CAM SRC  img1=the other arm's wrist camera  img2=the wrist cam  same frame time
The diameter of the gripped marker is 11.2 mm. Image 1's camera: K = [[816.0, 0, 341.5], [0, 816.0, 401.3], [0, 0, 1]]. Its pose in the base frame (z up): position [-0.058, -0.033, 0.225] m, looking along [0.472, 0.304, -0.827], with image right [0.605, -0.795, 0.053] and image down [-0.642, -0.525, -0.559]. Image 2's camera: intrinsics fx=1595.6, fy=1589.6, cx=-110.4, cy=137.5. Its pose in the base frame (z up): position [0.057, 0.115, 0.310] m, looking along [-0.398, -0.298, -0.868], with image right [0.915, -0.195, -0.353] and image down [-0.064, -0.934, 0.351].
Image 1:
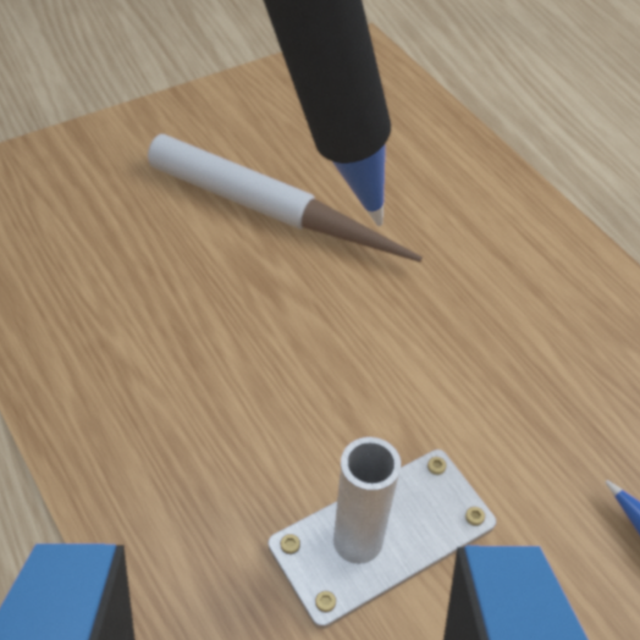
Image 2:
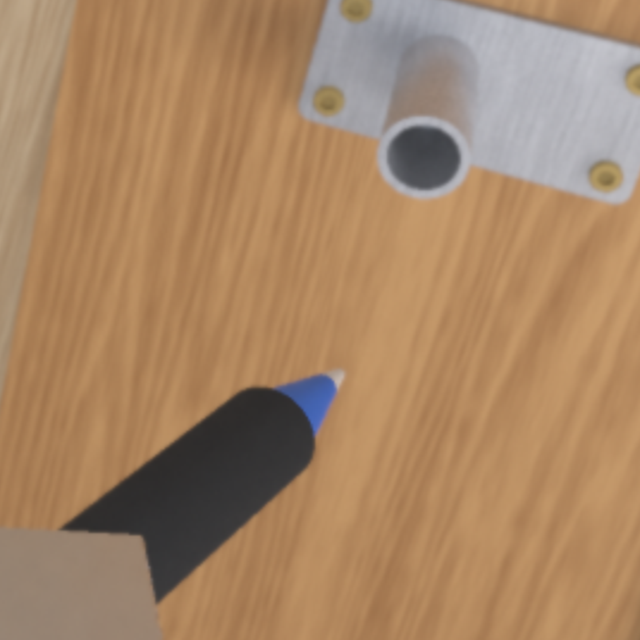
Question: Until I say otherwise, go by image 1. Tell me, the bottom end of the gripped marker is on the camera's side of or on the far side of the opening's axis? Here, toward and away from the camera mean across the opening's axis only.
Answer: camera's side

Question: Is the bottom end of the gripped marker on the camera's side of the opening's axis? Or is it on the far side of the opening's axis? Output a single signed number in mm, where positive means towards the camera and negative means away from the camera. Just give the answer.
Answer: 2

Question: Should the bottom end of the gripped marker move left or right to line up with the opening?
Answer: right

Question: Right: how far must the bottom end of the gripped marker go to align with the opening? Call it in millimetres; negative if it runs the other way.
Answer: 5

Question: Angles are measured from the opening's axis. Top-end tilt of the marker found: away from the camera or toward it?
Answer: The top end is tilted 10° toward the camera.

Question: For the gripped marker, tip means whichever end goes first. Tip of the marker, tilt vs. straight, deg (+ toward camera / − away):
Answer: -10°

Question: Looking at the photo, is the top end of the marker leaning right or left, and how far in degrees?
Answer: Left, 15°

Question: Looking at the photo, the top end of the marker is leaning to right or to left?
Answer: left
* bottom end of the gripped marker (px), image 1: (379, 223)
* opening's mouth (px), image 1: (371, 462)
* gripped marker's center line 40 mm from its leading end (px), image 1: (318, 16)
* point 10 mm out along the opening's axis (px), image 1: (374, 441)
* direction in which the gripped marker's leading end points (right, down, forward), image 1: [0.23, 0.43, 0.87]
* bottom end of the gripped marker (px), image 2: (340, 373)
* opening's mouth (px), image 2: (423, 157)
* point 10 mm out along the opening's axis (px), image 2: (419, 180)
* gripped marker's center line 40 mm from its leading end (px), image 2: (187, 500)
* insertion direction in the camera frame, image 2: [0.35, -0.35, 0.87]
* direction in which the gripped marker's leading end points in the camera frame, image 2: [0.61, -0.22, 0.76]
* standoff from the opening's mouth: 81 mm
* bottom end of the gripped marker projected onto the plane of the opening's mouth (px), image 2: (392, 141)
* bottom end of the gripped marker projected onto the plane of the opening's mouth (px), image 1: (349, 468)

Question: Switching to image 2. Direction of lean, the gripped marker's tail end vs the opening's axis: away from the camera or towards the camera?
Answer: towards

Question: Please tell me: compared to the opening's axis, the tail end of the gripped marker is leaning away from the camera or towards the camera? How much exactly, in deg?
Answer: towards, 4°
